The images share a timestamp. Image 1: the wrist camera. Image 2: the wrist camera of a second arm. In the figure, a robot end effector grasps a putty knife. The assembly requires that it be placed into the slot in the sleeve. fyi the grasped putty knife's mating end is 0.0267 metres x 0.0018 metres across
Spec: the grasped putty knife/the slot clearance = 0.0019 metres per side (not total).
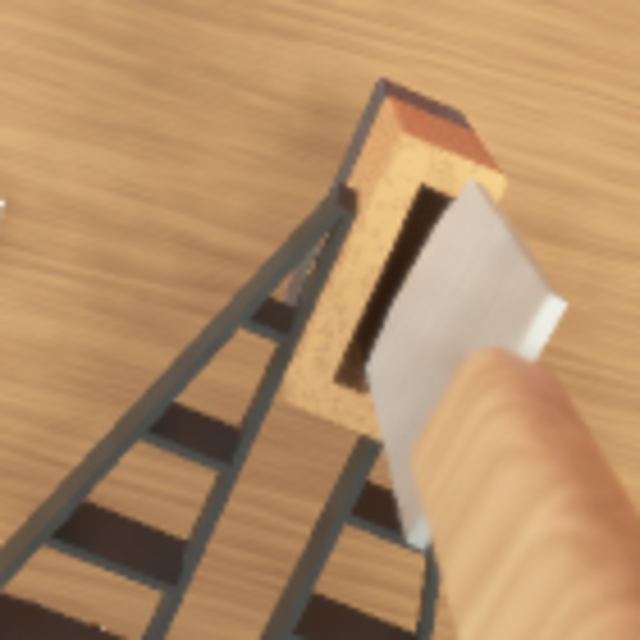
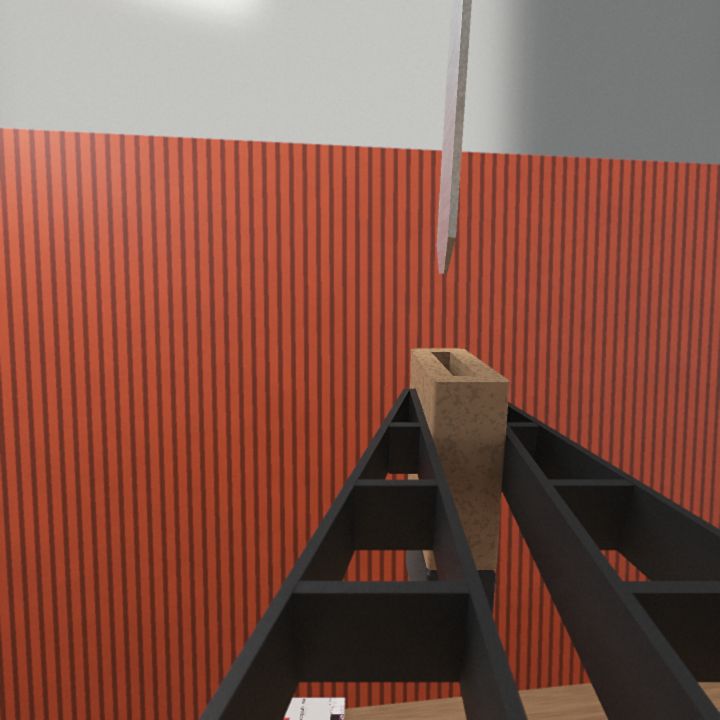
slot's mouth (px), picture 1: [393, 291]
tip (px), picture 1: [418, 264]
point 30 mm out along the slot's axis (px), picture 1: [405, 342]
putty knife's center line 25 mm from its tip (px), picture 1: [437, 309]
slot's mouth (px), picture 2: [451, 362]
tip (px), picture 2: [443, 273]
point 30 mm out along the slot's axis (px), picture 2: [456, 239]
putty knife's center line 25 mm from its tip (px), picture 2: [449, 172]
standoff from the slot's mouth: 22.1 mm
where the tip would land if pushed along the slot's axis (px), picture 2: [440, 356]
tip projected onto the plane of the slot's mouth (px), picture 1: [408, 233]

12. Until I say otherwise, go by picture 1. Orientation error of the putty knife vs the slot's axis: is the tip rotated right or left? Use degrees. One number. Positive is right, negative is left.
-1

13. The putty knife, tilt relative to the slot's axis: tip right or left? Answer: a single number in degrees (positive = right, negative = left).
-1

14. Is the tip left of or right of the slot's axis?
right

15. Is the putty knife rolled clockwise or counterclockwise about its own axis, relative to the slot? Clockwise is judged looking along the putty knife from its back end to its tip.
clockwise

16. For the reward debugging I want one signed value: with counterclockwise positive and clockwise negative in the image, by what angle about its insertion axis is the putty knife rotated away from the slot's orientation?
-5°

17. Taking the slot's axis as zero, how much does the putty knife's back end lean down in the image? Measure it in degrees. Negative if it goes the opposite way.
1

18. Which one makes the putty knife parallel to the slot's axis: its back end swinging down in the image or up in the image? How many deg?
1° up

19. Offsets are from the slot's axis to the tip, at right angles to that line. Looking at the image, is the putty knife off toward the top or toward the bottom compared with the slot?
It's off toward the top of the image.

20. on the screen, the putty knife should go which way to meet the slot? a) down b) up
a
